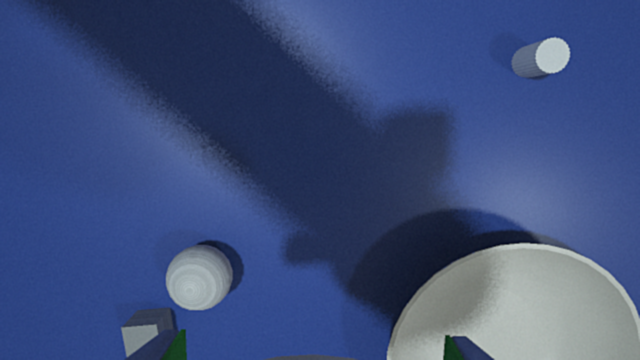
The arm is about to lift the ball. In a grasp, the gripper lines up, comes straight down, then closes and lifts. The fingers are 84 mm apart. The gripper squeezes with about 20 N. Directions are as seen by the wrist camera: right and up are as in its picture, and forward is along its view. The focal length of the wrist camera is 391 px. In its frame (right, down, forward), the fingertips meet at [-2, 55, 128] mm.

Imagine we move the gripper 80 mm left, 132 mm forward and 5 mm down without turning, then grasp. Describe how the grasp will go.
It's held firmly, and lifts cleanly.

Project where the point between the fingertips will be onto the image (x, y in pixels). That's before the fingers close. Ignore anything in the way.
[196, 270]

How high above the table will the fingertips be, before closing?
25 mm
